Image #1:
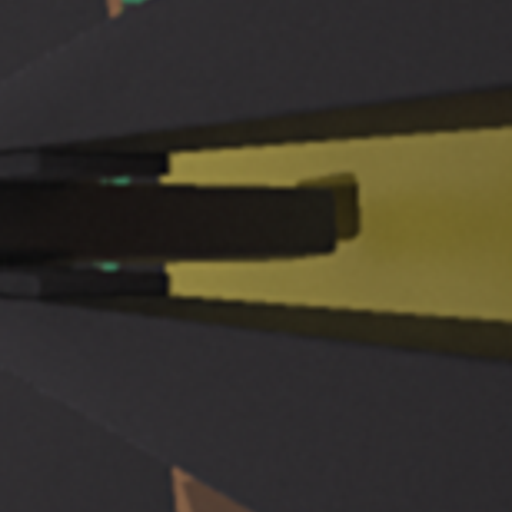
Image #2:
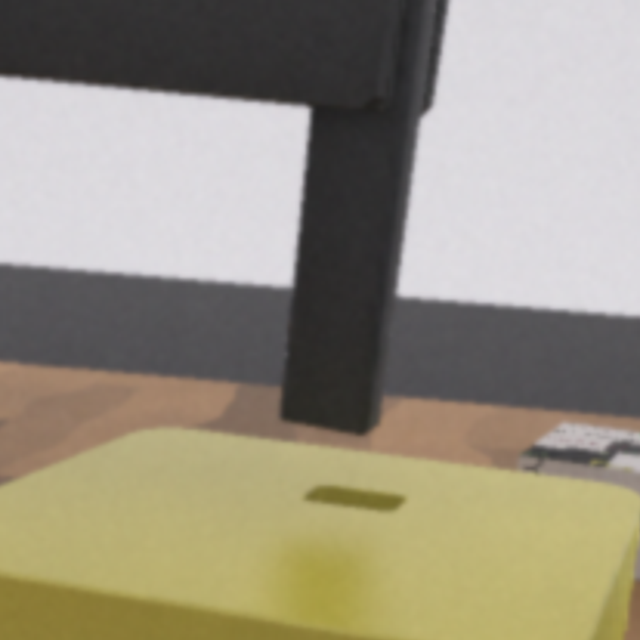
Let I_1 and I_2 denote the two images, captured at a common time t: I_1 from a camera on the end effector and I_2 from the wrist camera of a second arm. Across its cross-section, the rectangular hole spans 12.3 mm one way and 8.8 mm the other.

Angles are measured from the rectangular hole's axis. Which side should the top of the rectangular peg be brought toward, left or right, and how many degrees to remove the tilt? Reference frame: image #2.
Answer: Left, 4°
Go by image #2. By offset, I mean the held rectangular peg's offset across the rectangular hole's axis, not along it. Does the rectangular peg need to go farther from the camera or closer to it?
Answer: Closer to the camera, by 3.8 mm.
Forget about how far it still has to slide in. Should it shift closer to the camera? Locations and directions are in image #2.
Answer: Yes
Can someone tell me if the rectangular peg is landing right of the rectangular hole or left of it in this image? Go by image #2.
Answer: It's landing left of it.
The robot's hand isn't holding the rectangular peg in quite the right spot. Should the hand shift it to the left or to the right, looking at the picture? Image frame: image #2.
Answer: It should shift it to the right.
